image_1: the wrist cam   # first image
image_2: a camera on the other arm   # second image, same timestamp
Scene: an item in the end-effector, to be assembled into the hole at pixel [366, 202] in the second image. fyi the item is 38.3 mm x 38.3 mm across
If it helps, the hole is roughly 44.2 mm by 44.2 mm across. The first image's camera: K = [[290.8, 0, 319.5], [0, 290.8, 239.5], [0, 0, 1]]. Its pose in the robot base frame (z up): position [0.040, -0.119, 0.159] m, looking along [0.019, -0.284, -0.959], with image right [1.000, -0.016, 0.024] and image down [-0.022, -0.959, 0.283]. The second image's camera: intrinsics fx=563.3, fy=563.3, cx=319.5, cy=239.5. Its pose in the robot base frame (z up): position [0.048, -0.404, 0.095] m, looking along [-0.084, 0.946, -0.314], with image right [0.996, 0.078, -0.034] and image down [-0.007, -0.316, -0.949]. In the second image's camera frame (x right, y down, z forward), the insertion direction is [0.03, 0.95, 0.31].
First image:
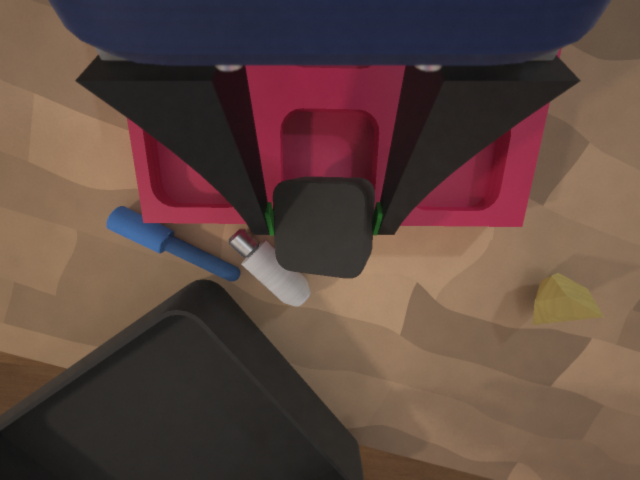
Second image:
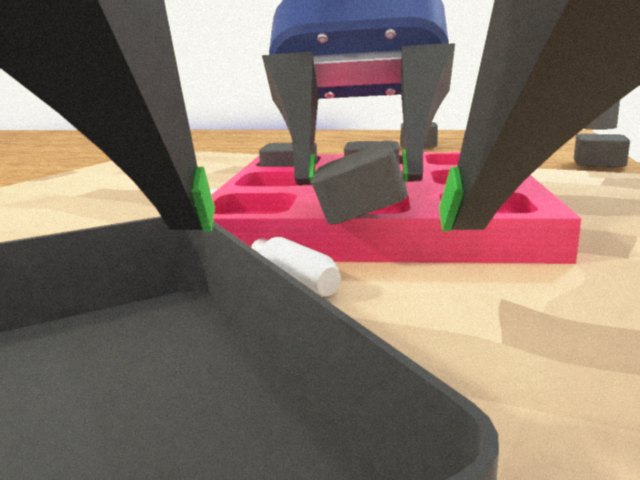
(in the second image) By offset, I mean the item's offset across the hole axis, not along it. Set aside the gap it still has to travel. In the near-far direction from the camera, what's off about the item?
It's too near the camera.

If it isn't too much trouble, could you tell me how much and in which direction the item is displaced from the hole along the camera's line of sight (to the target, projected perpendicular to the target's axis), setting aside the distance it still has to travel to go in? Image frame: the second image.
25.6 mm toward the camera

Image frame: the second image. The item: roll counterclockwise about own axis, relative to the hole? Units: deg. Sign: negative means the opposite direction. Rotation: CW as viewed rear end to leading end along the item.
1.0

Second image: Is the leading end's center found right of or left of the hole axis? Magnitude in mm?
Right, 0.8 mm

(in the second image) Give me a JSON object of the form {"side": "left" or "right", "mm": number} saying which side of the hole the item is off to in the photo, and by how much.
{"side": "right", "mm": 0.8}

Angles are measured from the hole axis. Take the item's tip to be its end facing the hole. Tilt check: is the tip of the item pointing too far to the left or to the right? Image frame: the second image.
right

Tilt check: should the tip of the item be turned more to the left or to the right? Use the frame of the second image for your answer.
left
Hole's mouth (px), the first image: x=329, y=161
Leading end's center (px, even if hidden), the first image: x=332, y=219
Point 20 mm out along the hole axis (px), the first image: x=332, y=162
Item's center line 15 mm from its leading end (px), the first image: x=322, y=226
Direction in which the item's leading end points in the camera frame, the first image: [0.31, -0.27, 0.91]
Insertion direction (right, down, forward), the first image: [-0.02, -0.28, 0.96]
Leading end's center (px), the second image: x=367, y=202
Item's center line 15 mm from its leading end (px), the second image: x=356, y=173
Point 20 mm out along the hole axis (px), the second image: x=366, y=163
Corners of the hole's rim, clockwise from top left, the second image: x=327, y=192, x=408, y=191, x=411, y=213, x=318, y=214
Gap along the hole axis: 6.4 mm
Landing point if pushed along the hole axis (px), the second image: x=368, y=215
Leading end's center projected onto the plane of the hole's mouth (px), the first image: x=331, y=216

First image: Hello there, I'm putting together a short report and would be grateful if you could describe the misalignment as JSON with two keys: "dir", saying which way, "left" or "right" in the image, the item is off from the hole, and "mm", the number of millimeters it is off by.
{"dir": "right", "mm": 1.2}

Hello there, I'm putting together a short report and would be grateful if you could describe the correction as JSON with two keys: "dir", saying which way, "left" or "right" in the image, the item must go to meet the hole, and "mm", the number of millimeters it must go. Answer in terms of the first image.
{"dir": "left", "mm": 1.2}

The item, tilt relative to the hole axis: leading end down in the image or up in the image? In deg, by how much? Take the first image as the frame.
Up, 0.2 deg
